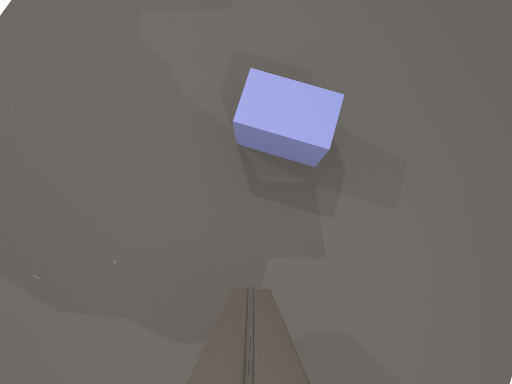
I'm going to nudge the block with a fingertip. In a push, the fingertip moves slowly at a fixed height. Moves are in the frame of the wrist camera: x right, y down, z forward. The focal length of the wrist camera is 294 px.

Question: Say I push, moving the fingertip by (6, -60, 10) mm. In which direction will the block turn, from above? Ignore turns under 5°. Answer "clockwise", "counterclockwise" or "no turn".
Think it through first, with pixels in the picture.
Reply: The push goes from (250, 306) to (268, 125).
In the picture, it goes mostly up.
The center of mass is at (285, 121). Projected to the push's height, it's at (287, 114).
The push's line passes left of the center of mass.
Pushing up, left of the center of mass, turns it clockwise.
Answer: clockwise
